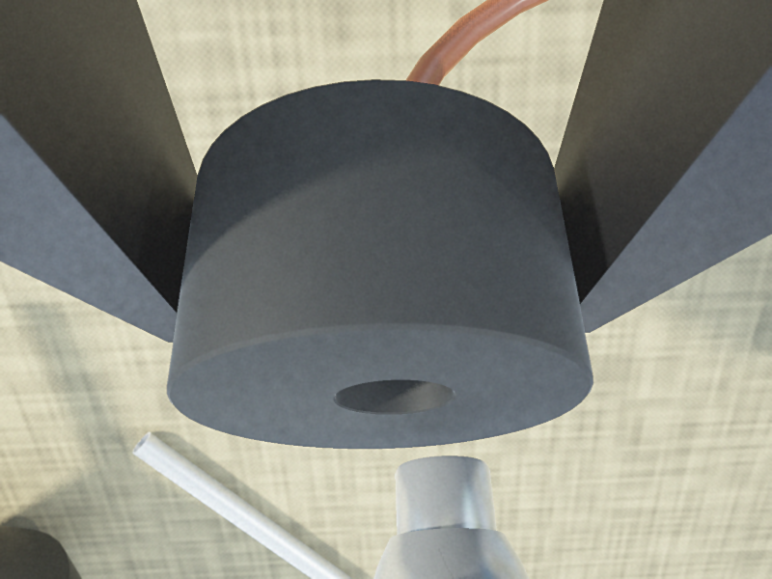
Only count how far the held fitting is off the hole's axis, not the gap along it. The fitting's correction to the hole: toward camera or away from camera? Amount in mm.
Toward camera, 10.0 mm.

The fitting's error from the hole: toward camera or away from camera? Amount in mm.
Away from camera, 10.0 mm.

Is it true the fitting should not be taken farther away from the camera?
Yes

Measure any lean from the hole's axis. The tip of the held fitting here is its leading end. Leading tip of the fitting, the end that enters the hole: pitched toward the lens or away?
Away

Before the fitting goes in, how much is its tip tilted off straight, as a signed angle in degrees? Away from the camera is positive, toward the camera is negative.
+5°

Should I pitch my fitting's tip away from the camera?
No.

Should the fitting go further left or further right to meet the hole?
left
